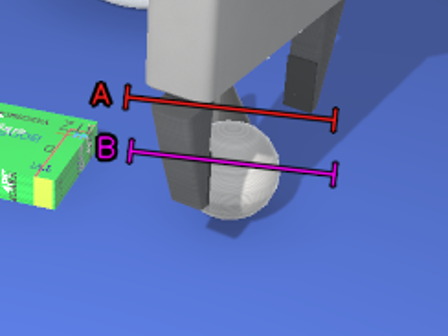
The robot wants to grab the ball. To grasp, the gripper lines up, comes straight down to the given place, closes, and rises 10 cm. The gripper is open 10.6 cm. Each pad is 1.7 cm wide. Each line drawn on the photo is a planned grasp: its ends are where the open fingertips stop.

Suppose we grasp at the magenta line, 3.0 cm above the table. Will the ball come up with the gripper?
Yes.
